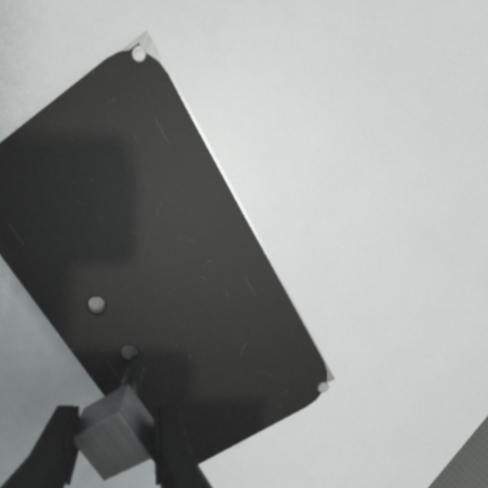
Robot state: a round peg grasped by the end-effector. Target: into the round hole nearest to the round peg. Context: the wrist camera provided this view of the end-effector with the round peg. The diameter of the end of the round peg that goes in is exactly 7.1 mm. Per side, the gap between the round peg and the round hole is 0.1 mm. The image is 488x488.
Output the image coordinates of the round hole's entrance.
[129, 353]

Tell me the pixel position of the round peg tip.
[138, 361]

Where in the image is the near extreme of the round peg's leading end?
[138, 354]

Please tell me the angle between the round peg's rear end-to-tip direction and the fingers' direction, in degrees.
8

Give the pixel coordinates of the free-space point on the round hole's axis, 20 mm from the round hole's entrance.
[127, 369]

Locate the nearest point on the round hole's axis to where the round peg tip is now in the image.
[128, 360]

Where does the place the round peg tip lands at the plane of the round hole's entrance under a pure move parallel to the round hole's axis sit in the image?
[138, 353]

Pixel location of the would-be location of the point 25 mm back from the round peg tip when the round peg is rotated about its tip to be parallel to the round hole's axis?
[136, 385]

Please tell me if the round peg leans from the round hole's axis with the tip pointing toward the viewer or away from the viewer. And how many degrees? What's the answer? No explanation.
5° toward

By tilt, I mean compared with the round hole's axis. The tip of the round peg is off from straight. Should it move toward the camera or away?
away

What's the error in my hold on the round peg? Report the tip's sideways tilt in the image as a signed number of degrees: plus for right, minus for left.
5°

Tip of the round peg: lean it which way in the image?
Left
